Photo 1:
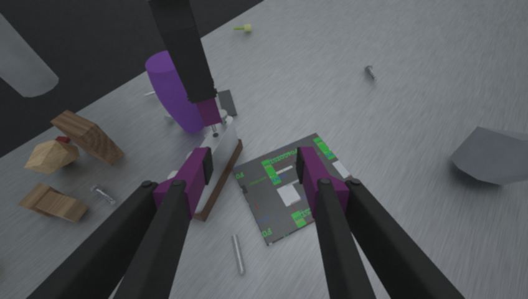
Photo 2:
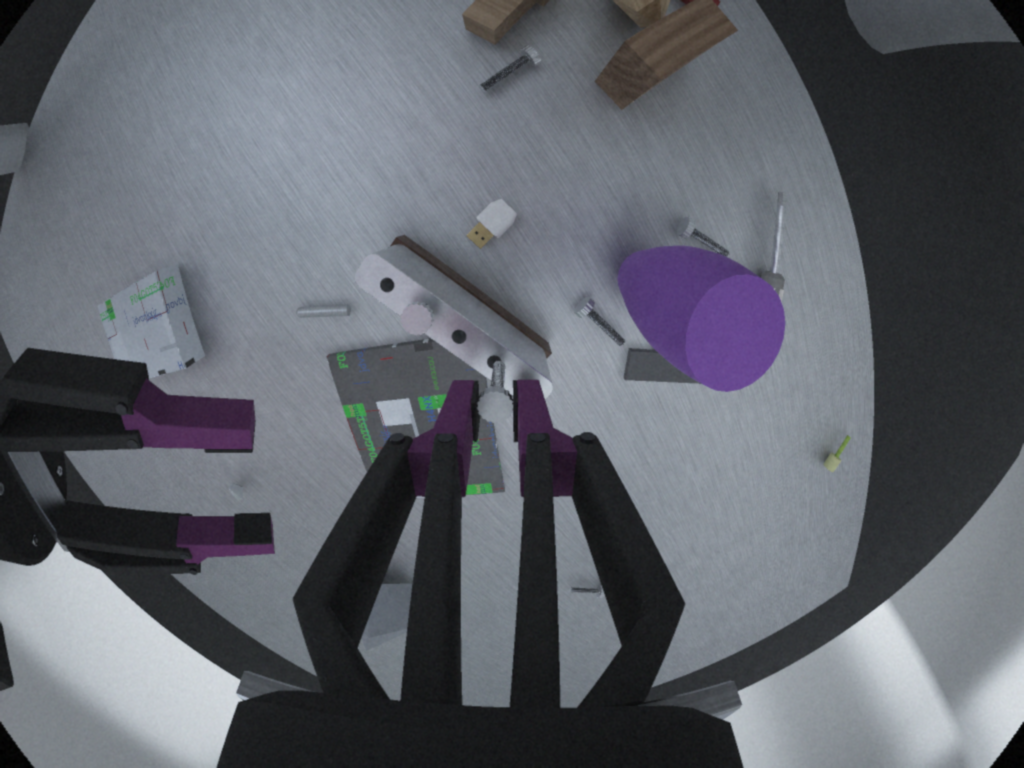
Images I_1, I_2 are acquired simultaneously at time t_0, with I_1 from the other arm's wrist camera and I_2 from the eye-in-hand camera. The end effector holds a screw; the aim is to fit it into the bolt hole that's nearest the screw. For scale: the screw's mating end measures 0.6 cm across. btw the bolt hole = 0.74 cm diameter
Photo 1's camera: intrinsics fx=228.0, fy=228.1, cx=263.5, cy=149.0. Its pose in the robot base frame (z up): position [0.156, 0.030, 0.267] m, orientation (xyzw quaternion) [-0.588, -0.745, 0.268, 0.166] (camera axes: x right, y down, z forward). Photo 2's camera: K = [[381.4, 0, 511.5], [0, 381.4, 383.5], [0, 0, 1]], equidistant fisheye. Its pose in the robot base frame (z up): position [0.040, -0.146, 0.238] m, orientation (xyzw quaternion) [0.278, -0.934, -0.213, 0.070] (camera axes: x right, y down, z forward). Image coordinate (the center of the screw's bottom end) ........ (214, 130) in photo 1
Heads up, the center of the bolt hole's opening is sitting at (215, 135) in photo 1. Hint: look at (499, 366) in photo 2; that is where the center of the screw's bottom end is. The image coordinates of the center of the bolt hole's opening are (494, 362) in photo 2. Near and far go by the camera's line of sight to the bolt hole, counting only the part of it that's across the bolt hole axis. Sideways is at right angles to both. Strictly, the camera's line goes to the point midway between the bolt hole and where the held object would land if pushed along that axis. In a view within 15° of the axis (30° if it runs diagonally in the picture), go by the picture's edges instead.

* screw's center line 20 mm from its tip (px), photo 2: (497, 385)
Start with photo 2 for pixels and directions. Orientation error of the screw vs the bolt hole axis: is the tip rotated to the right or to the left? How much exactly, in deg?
right, 1°
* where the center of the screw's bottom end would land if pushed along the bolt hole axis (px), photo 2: (499, 362)
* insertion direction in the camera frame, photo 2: [-0.01, -0.44, 0.90]
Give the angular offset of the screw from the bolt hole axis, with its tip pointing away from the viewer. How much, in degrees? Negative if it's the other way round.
-1
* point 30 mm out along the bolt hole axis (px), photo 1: (209, 117)
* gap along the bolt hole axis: 0.0049 m
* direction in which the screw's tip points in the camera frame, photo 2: [0.01, -0.46, 0.89]
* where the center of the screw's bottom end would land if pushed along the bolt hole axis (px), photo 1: (215, 133)
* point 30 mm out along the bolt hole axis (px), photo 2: (492, 389)
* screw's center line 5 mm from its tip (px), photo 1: (213, 127)
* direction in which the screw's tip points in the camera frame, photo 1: [0.04, 0.58, 0.81]
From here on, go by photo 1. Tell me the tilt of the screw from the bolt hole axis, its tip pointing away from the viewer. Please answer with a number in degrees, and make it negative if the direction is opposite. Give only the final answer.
1
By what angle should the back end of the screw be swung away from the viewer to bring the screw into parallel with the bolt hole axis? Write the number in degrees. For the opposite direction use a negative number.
1
